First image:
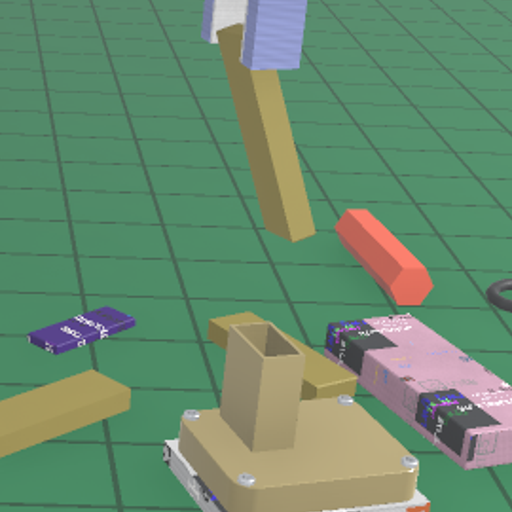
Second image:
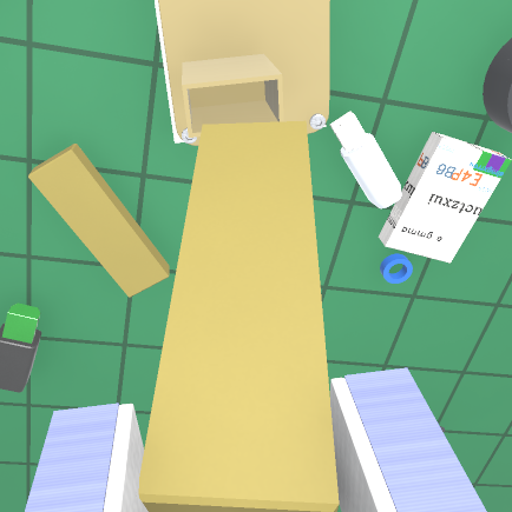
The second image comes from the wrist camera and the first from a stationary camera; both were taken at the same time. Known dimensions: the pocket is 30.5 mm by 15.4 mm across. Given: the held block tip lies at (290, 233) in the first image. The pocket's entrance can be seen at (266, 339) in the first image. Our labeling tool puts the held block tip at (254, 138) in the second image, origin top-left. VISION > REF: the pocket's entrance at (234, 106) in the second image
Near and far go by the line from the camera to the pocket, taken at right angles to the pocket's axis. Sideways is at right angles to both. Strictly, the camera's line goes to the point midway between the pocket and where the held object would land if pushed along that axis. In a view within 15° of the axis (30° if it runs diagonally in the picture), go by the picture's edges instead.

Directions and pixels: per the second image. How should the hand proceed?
Tilt the held block's back end 13.9 degrees right and 14.0 degrees to the near side, pivoting on its tip. Shift the held block 2.3 mm left and 3.6 mm to the far side. Then guide it straight in.
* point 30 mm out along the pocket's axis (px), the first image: (275, 271)
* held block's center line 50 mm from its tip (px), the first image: (261, 113)
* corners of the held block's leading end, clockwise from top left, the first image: (268, 230), (287, 223), (313, 235), (293, 242)
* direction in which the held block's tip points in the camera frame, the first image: [0.28, 0.91, 0.31]
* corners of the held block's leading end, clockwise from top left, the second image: (205, 125), (302, 121), (302, 150), (209, 153)
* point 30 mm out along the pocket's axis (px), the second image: (243, 133)
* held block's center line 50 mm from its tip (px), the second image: (247, 302)
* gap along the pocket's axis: 46.6 mm
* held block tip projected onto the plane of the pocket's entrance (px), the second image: (237, 94)
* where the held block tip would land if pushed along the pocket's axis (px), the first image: (277, 340)
